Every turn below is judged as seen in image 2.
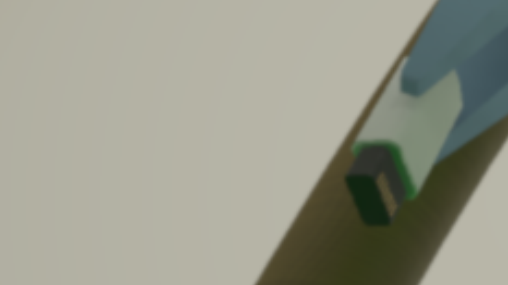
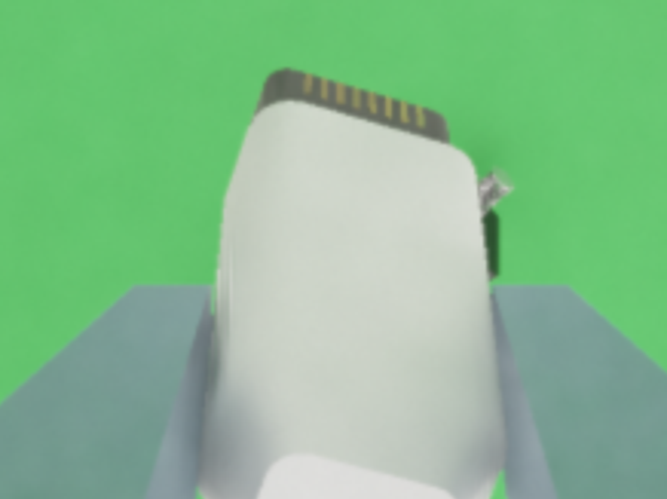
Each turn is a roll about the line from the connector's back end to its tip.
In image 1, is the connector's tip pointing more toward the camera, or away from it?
toward
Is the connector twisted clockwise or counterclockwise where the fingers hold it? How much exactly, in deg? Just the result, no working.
18° clockwise
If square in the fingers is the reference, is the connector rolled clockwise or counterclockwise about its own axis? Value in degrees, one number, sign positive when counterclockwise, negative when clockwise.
-18
